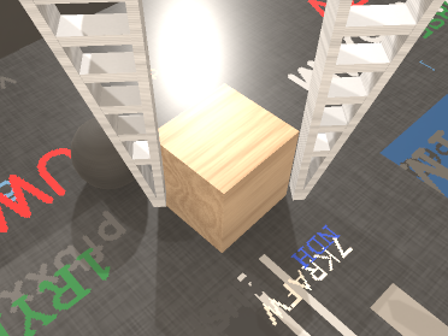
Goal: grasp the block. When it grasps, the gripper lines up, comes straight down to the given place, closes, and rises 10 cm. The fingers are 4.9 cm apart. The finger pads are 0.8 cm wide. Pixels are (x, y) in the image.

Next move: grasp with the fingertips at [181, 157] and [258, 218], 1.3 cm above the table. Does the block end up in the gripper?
Yes.
